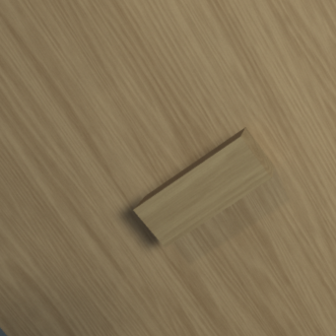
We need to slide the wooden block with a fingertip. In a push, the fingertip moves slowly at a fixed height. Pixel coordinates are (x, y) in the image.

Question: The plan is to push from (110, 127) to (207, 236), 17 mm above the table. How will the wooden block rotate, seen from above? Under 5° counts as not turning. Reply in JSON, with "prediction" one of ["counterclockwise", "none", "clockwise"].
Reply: {"prediction": "counterclockwise"}
